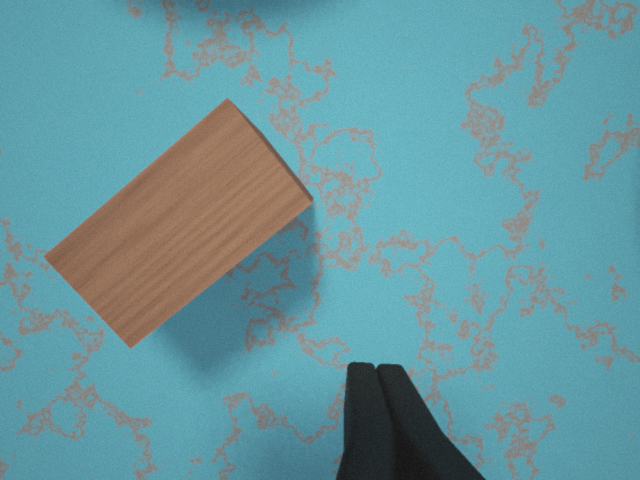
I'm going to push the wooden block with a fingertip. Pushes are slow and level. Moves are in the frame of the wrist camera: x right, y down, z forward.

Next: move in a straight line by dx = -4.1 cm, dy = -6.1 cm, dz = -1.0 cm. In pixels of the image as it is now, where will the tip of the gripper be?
(221, 174)

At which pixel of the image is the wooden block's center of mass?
(207, 220)

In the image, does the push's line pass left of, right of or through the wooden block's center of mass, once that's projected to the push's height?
Right of it

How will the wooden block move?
It slides, and turns counterclockwise by about 50° (seen from above).
